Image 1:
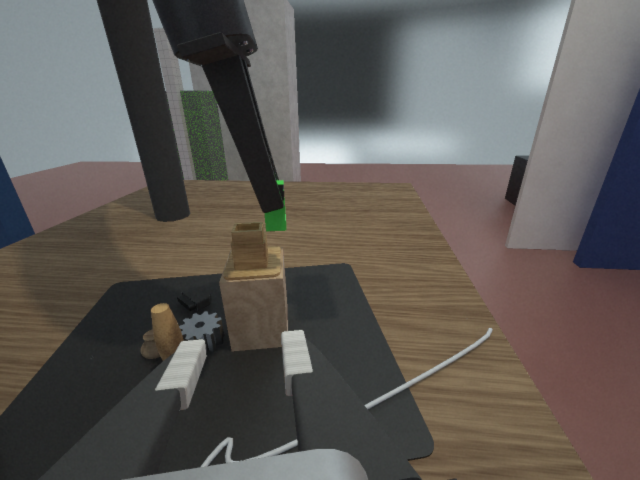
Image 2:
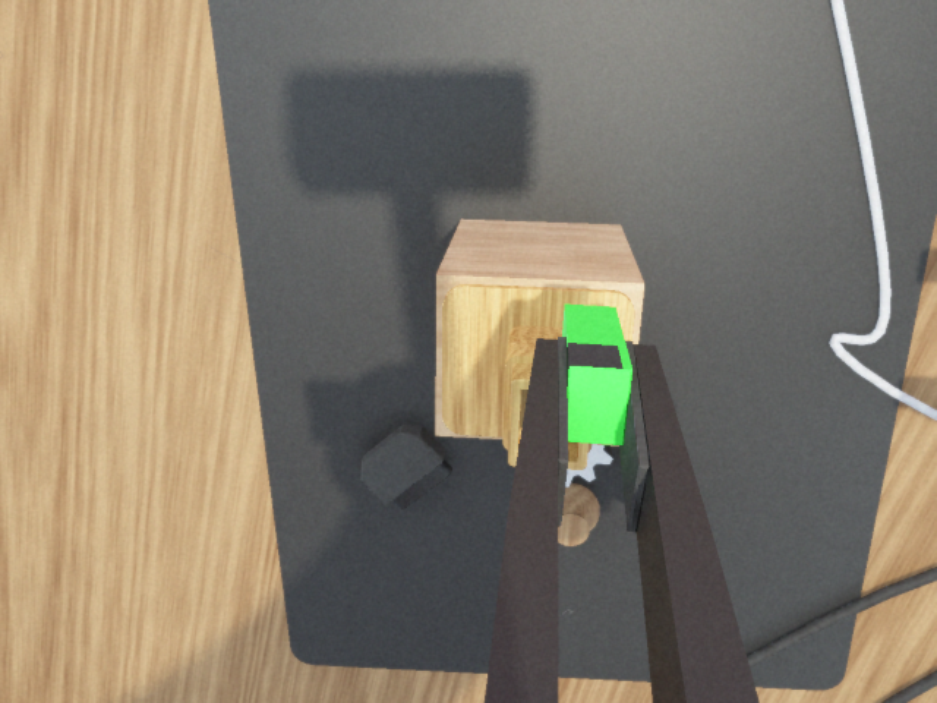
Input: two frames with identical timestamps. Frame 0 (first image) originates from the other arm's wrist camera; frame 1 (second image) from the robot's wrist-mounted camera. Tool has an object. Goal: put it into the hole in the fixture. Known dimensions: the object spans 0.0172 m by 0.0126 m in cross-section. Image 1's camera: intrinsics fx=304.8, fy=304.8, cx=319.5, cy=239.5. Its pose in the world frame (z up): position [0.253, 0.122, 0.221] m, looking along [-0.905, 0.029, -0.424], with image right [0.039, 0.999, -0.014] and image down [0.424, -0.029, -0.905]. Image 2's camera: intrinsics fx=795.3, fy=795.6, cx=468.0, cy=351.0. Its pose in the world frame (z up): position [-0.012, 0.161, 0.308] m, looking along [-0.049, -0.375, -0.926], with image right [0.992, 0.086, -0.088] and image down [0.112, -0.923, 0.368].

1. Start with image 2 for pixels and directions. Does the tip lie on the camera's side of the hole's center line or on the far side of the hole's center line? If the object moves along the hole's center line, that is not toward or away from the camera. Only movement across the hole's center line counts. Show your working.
Image 2: tip at (587, 337), hole at (549, 426)
Image 1: tip at (276, 228), hole at (247, 226)
Let g be the gap along the axis, d the offset away from image 2's camera, and s the offset to the right in image 2
s ≈ 11.2 mm
In image 2 it looks -22.3 mm out along the axis: 0.45 g + 0.89 d - 0.05 s = -22.3
In image 1 it looks -4.2 mm out along the axis: 0.93 g + 0.01 d - 0.37 s = -4.2
Solving: g = 0.2 mm, d = -24.5 mm
Answer: Camera's side

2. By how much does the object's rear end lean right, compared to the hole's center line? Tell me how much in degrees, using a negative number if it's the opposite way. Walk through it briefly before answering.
Tip at (587, 337)
30 mm back along its center line: (594, 385)
If it were straight, that would be at (594, 385)
The difference has a component of 0.0 px right
At about 4.65 px/mm, that's 0.0 / 4.65 = 0.0 mm
Its rear end leans asin(0.0 / 30) = 0° that way
Answer: 0

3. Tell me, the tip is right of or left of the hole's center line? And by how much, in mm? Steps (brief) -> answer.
Tip at (587, 337), hole at (549, 426)
Gap along the axis ≈ 0.2 mm
Pushed straight in, it lands at (587, 337)
Its miss has a component of 43.6 px right
Scale that way ≈ 3.89 px/mm
Offset = 43.6 / 3.89 = 11.2 mm
Answer: Right, 11.2 mm
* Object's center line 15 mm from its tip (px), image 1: (275, 212)
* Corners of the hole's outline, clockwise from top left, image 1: (236, 223), (260, 222), (258, 229), (234, 230)
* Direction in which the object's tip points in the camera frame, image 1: [0.01, 0.91, 0.42]
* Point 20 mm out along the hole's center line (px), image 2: (550, 463)
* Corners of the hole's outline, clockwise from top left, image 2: (520, 389), (582, 392), (577, 462), (517, 458)
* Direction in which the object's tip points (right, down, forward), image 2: [0.09, -0.37, 0.93]
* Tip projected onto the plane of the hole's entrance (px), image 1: (276, 228)
